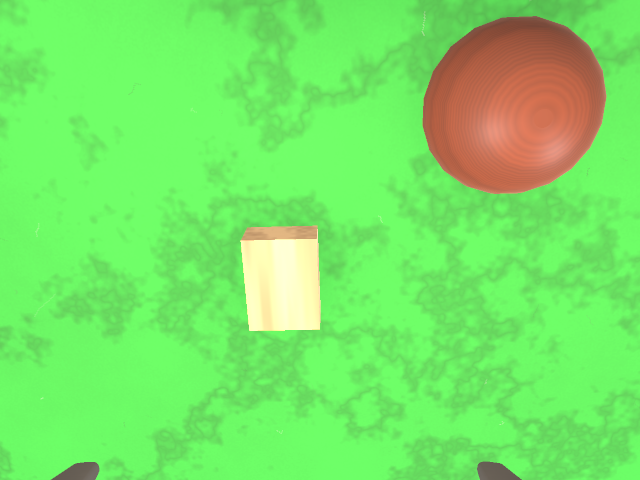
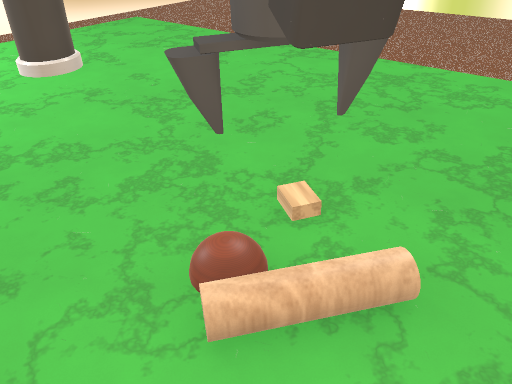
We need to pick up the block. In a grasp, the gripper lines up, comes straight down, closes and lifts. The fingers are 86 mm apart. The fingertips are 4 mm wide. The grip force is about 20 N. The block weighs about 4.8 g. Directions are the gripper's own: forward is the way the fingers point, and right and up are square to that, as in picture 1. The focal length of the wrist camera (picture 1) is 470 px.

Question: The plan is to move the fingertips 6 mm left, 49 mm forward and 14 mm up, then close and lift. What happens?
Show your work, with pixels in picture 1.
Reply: Open fingertips: [143, 308] and [415, 306]
Their height above the table: 8 mm
Way in: clear.
The fingers overlap it by 3 mm from their tips.
Width at the pads: 21 mm
Once gripped, the pads press on it head-on.
Weight: about 4.8 g
Center of mass: [283, 278], 9 mm horizontally from the middle of where it's gripped
The pads can hold that.
Answer: It's held firmly, and lifts cleanly.
